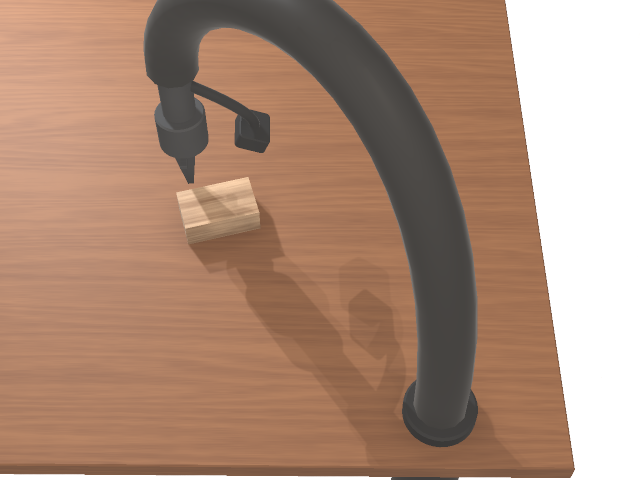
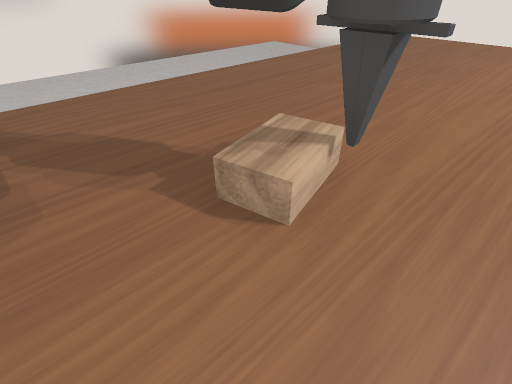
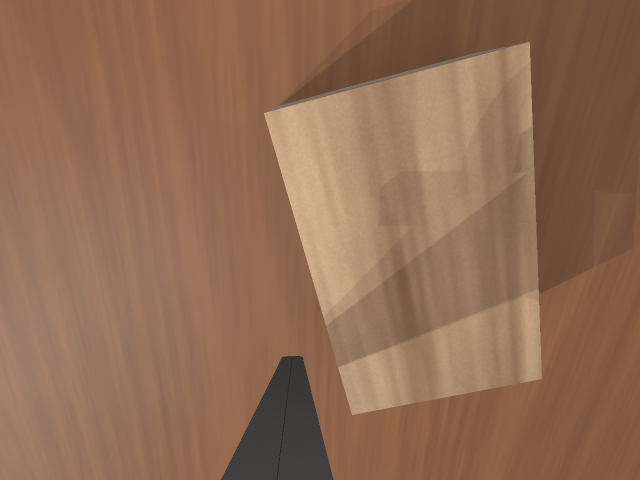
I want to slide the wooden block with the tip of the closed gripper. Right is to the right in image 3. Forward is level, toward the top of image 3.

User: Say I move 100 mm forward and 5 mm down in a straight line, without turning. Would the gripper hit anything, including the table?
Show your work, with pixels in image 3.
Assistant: Path of the gripper's tip: (293, 363) to (283, 21)
Height above the table: 33 mm to 28 mm
After 40 mm, a finger hits the wooden block at (302, 242).
Answer: Yes
